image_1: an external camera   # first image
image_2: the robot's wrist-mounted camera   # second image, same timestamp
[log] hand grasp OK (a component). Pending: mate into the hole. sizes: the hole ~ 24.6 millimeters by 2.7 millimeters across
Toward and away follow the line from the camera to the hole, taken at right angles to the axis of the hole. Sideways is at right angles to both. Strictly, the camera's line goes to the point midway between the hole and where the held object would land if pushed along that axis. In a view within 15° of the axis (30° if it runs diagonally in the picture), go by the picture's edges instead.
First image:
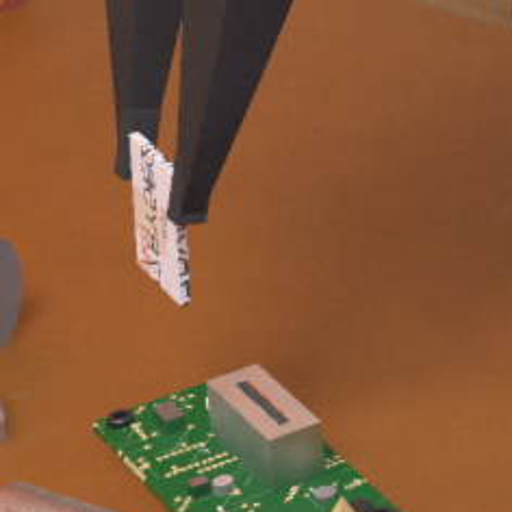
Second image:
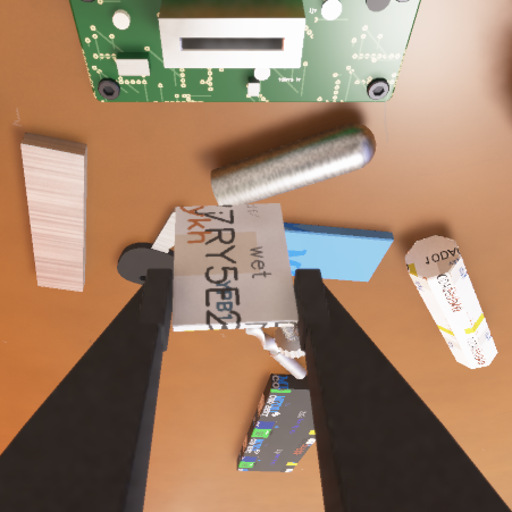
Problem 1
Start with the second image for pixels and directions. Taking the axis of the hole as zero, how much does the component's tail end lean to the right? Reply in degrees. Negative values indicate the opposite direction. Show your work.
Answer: Leading end at (228, 207)
30 mm back along its center line: (235, 317)
If it were straight, that would be at (227, 319)
The difference has a component of 8.0 px to the right
At about 5.16 px/mm, that's 8.0 / 5.16 = 1.6 mm
Its tail end leans asin(1.6 / 30) = 3° that way, so its leading end points to the left
So: 3
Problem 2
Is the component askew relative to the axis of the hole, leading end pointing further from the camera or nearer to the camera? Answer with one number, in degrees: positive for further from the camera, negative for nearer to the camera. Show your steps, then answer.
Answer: Leading end at (228, 207)
30 mm back along its center line: (235, 317)
If it were straight, that would be at (227, 319)
The difference has a component of 2.1 px nearer to the camera
At about 2.66 px/mm, that's 2.1 / 2.66 = 0.8 mm
Its tail end leans asin(0.8 / 30) = 2° that way, so its leading end points further from the camera
So: 2
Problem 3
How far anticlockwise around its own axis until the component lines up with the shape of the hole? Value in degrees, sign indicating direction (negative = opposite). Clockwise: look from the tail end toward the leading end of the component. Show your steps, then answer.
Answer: Across its leading end, its midline runs from (176, 209) to (279, 205)
Matched to the hole, that would run from (176, 209) to (279, 205)
So it's rolled about 0°
So: 0
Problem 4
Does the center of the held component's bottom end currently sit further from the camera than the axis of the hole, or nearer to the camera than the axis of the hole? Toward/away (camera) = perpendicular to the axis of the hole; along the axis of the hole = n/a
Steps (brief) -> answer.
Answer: The second image: leading end at (228, 207), hole at (232, 44)
The first image: leading end at (163, 283), hole at (262, 401)
Let g be the gap along the axis, d the offset away from the second image's camera, and s the offset to the right in the second image
s ≈ -0.7 mm
In the second image it looks 34.1 mm out along the axis: 0.48 g + 0.88 d = 34.1
In the first image it looks 28.7 mm out along the axis: 0.88 g - 0.17 d - 0.45 s = 28.7
Solving: g = 36.0 mm, d = 19.1 mm
So: Further
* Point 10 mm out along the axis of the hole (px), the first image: (258, 362)
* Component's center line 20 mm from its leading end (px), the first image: (158, 202)
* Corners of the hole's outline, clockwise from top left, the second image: (181, 39), (283, 39), (282, 49), (181, 49)
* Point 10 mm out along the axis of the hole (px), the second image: (232, 67)
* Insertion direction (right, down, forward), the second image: [0.00, -0.81, 0.59]
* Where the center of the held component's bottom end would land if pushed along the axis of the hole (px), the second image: (229, 112)
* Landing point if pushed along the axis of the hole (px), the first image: (179, 428)
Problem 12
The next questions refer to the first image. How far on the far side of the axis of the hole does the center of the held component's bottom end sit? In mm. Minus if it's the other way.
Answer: -5.8
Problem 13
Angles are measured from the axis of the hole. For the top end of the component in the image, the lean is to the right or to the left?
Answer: right
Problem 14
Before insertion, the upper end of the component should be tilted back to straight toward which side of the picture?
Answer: Left
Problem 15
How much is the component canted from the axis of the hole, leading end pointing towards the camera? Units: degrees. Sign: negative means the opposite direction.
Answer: -2
